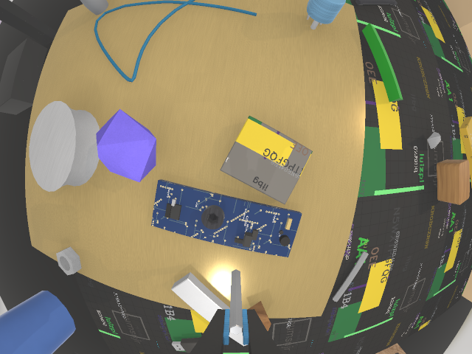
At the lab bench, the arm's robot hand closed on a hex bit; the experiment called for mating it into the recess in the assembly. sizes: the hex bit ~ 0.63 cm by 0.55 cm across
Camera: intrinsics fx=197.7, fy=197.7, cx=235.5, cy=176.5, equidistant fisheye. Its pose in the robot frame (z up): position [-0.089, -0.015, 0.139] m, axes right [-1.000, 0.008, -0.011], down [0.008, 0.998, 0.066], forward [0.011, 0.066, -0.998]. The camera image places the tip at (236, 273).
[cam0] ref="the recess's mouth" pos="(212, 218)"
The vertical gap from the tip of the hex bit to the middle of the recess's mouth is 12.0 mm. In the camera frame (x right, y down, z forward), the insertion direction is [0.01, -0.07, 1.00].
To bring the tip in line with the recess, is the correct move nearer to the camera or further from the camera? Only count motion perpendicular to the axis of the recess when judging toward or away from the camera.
Nearer

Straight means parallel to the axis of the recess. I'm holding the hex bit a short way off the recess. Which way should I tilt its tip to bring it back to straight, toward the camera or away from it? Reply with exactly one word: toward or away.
toward

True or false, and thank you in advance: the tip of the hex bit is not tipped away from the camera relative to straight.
False

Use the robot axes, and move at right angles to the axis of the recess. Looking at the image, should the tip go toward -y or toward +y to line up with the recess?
-y

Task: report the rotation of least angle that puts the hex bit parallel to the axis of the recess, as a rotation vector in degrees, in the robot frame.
[-4, 1, 0]

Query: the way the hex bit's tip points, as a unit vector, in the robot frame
[0.01, 0.07, -1.00]

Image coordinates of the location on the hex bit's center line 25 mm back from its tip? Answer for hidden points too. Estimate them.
(236, 294)

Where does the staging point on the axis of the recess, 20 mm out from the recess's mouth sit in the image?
(207, 228)

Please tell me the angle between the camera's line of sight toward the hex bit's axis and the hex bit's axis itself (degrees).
28 degrees

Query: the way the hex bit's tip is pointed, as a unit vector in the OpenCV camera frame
[0.00, 0.00, 1.00]

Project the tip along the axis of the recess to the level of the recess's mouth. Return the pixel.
(236, 264)

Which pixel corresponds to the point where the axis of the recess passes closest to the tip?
(209, 224)

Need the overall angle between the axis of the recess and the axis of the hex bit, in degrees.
4 degrees
